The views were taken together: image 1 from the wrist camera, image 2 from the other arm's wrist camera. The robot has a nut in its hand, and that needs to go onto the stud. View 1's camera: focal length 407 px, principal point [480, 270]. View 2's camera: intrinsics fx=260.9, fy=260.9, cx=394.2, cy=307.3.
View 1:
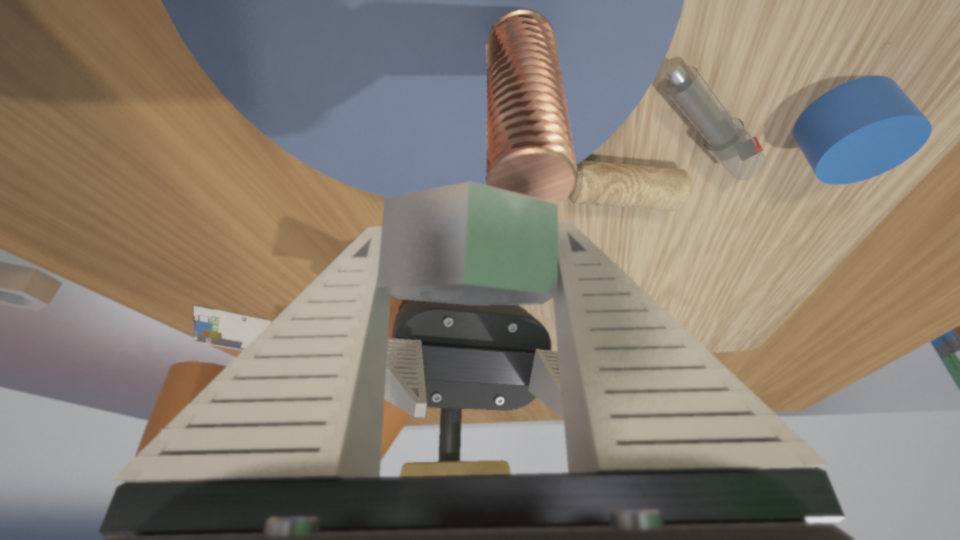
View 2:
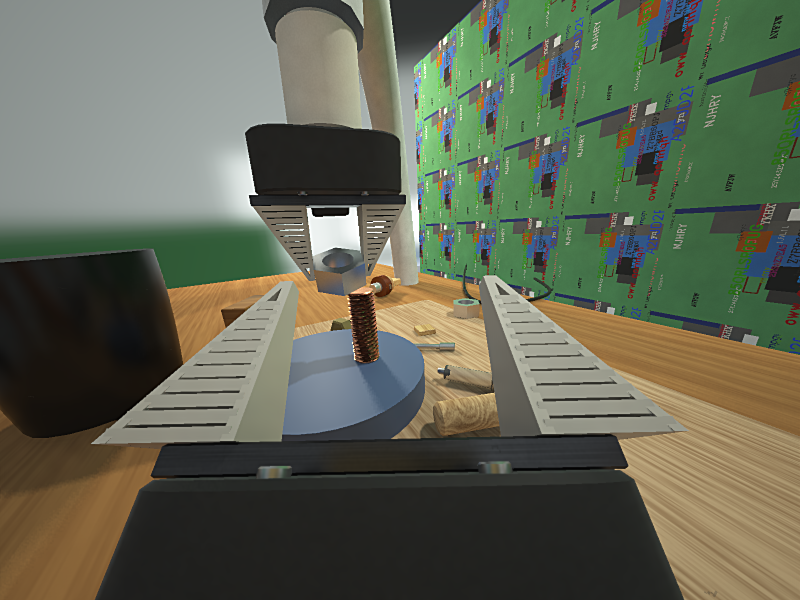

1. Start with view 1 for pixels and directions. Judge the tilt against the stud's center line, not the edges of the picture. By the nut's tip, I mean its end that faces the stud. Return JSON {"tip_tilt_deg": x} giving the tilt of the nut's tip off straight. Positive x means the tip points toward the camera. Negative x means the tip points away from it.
{"tip_tilt_deg": 21}

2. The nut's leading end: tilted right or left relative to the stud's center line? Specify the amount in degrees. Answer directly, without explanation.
right, 3°

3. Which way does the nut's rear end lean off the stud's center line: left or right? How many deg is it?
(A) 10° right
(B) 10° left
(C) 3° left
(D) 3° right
C

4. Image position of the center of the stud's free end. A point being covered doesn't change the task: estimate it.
[531, 184]

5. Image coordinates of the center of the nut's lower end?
[472, 215]

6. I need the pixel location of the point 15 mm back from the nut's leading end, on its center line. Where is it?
[469, 287]

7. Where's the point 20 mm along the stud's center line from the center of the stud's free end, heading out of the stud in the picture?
[537, 263]

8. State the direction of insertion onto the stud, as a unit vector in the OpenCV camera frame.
[0.01, -0.85, 0.53]

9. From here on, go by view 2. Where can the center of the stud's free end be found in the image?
[360, 290]

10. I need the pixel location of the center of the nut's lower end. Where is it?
[341, 281]

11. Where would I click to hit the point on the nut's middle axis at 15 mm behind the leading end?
[338, 262]

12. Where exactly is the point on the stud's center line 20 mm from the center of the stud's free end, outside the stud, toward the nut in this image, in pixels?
[357, 262]

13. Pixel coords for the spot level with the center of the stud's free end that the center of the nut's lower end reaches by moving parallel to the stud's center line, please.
[342, 292]

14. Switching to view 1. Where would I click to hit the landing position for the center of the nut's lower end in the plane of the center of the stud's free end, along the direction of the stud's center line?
[473, 186]
